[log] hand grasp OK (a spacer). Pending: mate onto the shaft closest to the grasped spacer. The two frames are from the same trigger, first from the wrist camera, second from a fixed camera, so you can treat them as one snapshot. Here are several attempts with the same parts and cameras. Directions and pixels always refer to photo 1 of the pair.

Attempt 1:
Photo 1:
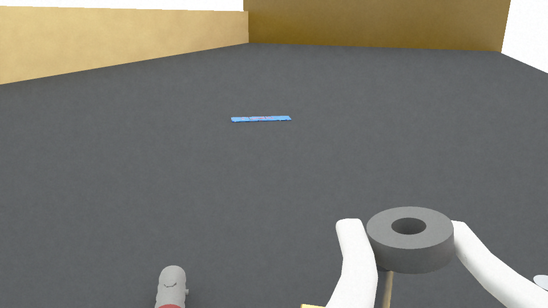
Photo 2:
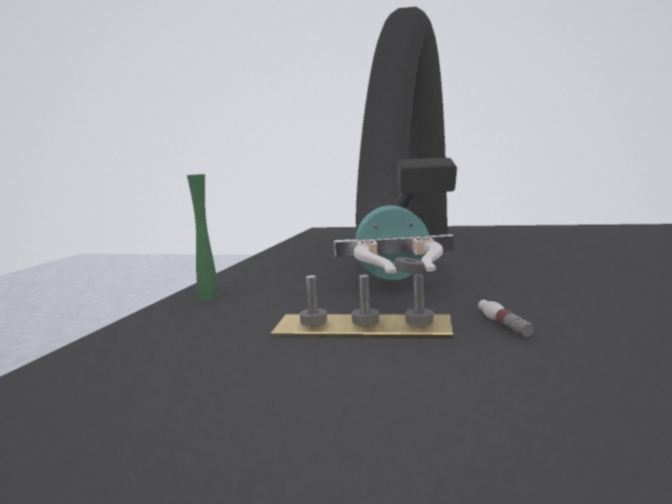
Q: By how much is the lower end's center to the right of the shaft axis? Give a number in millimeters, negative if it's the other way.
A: 7.3
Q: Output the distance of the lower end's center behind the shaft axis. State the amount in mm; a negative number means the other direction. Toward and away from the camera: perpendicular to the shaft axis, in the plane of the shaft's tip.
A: 2.6
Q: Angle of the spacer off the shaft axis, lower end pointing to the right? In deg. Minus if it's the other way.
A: 10
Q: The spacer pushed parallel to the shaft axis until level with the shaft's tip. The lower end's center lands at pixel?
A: (408, 263)
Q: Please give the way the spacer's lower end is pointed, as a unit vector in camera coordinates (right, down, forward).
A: [0.17, 0.93, 0.32]
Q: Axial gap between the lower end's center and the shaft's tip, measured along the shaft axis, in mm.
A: 4.4 mm

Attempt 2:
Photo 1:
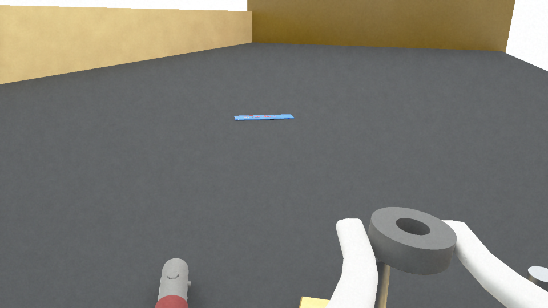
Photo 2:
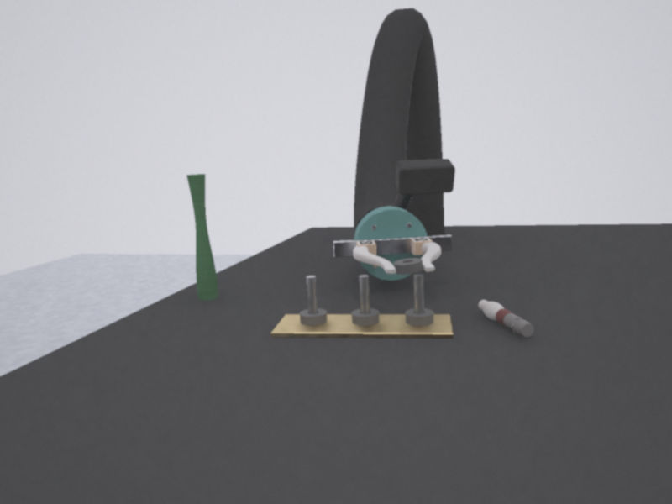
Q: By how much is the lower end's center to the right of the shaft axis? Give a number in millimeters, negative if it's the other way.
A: 7.5
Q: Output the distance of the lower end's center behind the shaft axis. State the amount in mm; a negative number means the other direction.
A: -0.5
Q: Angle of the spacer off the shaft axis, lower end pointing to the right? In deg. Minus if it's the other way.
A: -5
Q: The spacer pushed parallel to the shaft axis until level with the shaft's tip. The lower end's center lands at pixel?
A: (405, 260)
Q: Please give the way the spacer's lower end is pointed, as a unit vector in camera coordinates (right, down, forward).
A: [-0.11, 0.94, 0.34]
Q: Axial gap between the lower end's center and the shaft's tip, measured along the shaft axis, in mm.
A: 3.3 mm
